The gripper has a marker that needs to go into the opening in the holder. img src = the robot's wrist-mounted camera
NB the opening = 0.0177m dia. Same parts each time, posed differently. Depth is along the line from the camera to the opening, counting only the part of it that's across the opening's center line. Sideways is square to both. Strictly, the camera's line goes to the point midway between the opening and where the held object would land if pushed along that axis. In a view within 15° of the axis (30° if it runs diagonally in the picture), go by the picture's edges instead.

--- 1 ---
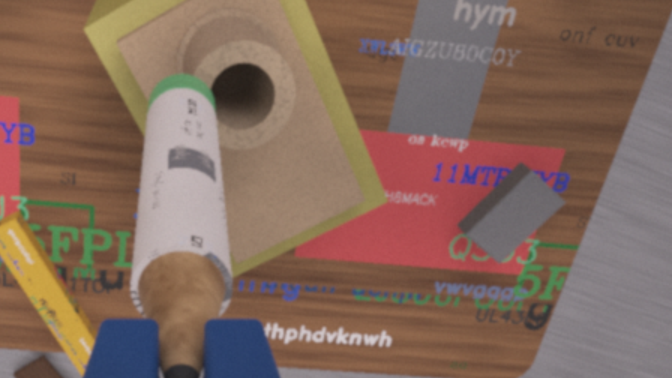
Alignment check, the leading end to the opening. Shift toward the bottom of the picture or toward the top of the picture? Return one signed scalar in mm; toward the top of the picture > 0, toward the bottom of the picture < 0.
0
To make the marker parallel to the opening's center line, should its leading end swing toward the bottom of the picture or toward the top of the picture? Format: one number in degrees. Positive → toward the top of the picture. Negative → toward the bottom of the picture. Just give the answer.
-6
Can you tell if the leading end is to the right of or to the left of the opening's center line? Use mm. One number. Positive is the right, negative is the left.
-17
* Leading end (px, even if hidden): (181, 106)

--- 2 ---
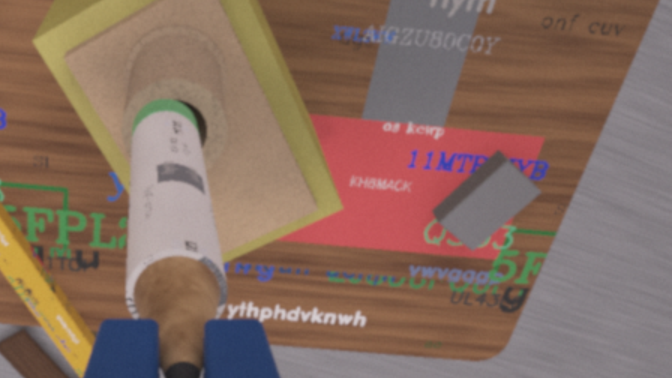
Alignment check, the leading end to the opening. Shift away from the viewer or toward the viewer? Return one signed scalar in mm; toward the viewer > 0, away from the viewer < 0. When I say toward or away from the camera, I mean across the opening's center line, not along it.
-3
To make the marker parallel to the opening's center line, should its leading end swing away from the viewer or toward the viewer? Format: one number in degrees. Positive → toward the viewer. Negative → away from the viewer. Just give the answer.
4
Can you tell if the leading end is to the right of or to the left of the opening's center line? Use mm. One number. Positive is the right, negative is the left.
-3
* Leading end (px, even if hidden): (164, 130)

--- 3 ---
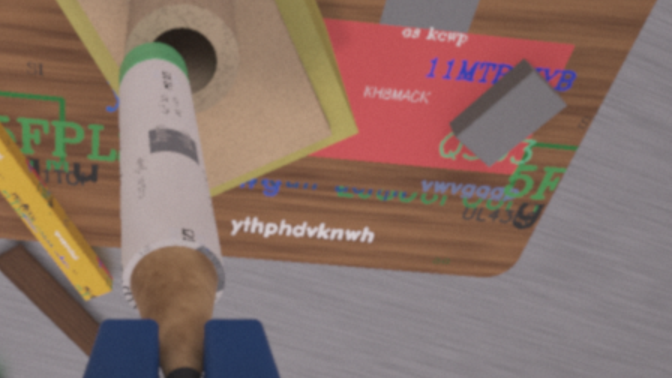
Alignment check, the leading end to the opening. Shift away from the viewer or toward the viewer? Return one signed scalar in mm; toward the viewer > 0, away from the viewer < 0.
3
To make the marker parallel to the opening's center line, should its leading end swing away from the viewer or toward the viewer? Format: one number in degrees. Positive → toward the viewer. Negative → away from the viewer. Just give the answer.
4
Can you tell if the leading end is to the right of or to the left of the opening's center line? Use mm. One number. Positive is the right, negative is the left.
-7
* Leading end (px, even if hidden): (153, 75)

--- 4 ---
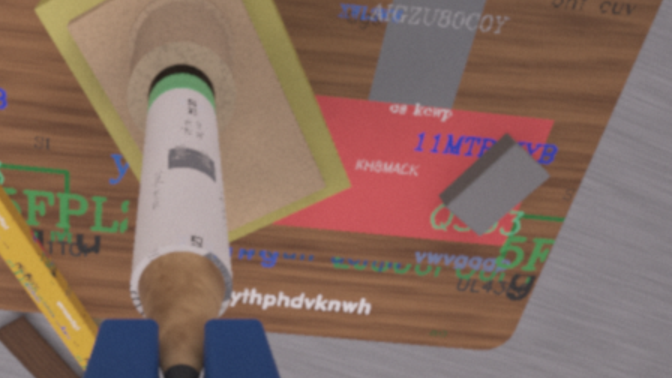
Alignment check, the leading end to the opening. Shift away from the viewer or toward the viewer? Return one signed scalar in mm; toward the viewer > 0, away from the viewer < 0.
0
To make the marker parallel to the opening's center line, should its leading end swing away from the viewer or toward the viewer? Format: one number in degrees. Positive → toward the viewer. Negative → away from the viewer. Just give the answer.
0
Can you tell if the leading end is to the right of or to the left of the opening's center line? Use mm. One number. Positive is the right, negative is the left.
0
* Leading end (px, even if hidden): (181, 106)

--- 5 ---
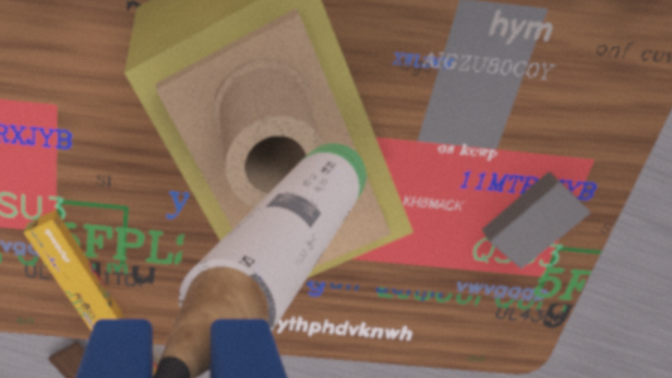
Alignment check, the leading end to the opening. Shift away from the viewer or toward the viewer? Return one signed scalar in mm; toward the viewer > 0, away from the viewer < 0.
-1
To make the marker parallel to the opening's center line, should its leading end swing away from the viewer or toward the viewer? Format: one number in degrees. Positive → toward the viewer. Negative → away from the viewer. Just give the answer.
16
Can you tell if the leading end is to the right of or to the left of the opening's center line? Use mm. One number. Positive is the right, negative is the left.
14
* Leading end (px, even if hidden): (334, 175)

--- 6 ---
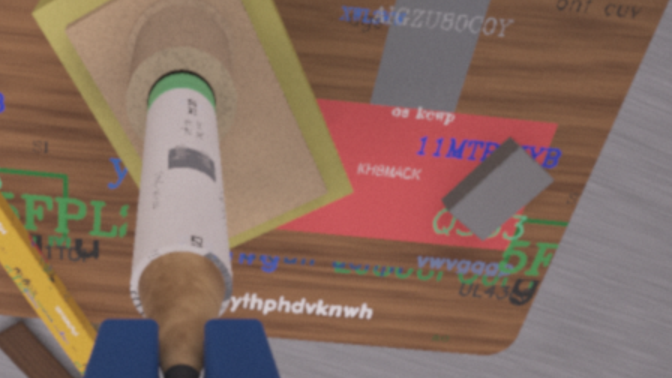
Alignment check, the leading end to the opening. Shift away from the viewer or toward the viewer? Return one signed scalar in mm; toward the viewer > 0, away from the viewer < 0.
0
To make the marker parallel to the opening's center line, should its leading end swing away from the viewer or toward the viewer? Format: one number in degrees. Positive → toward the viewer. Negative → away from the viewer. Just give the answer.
0
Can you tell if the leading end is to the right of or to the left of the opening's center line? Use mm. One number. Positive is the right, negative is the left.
0
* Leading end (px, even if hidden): (181, 106)

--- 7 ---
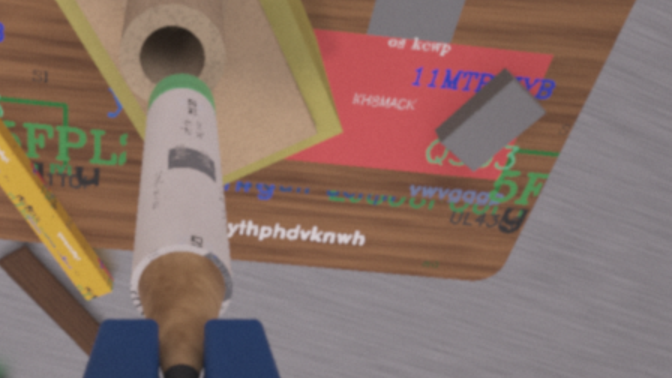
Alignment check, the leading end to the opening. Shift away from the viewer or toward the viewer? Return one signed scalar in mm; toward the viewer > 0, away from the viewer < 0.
4
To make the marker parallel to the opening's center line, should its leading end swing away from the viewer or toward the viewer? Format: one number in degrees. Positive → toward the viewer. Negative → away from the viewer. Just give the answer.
7
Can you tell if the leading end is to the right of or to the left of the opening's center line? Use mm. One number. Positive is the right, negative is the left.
3
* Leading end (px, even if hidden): (181, 106)

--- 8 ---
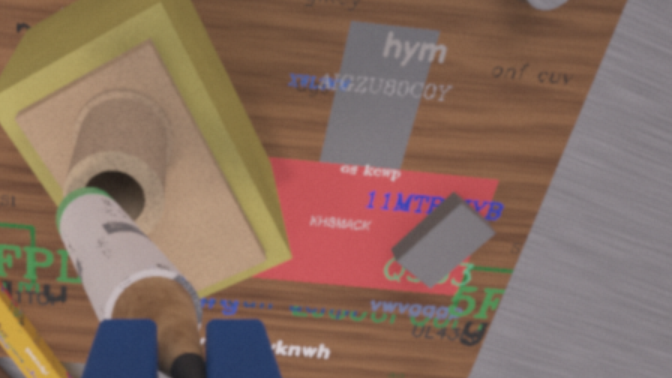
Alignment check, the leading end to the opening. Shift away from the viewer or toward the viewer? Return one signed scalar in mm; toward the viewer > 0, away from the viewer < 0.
2
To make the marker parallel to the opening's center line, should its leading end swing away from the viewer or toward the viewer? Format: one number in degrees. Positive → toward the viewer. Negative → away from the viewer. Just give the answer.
19
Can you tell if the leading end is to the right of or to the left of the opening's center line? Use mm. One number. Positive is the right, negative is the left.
-6
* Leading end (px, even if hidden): (87, 218)
